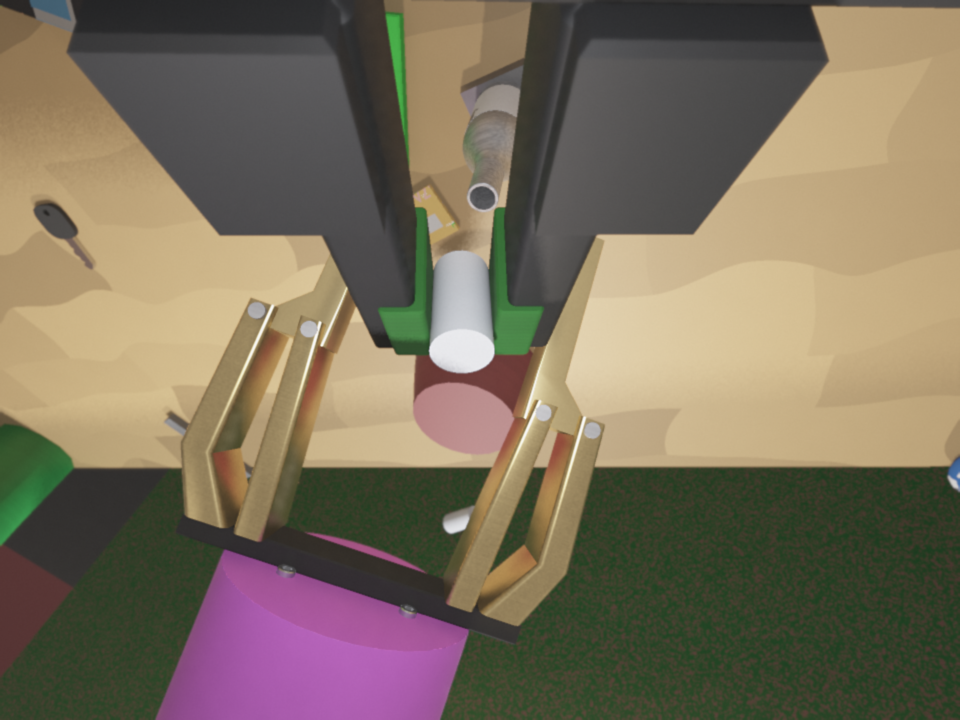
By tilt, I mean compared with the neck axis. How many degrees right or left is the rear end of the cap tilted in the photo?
9.8° right.

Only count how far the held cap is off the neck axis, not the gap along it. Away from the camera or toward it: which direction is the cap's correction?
Toward the camera.

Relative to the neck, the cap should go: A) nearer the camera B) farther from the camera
A

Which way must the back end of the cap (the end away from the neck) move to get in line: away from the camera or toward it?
Away from the camera

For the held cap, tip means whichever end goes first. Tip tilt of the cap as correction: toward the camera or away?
As correction, the tip should be tilted 2.9° toward the camera.
